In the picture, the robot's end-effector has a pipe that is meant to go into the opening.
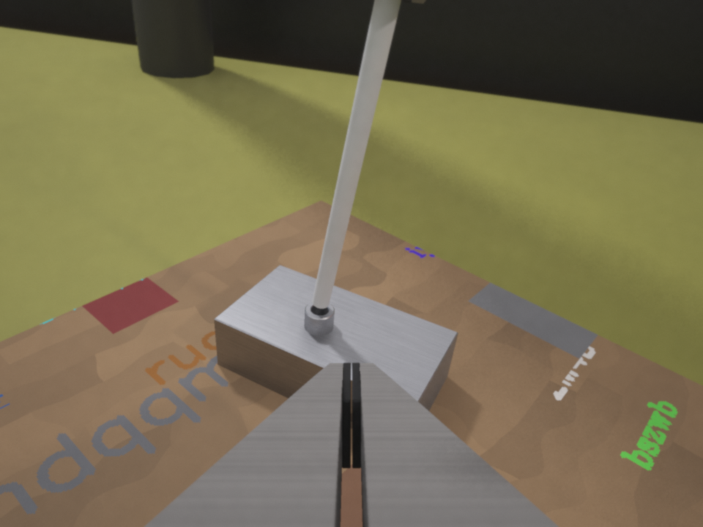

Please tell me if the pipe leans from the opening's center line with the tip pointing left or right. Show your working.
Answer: Tip at [320, 302]
50 mm back along its center line: [345, 191]
If it were straight, that would be at [327, 181]
The difference has a component of 18.0 px right
At about 3.11 px/mm, that's 18.0 / 3.11 = 5.8 mm
Its top leans asin(5.8 / 50) = 7° that way, so its tip points left
Answer: Left
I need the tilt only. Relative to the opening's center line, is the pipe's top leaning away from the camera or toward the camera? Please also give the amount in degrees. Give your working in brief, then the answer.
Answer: If it were straight, the pipe would be seen about 52° from end-on
It's seen about 46° from end-on
Its top leans 52 - 46 = 6° toward the camera, so its tip points away from the camera
Answer: 6° toward
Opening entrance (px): [319, 309]
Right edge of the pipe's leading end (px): [329, 303]
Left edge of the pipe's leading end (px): [312, 301]
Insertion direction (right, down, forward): [-0.08, 0.83, 0.55]
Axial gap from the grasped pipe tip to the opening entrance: 2.9 mm
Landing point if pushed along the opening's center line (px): [320, 308]
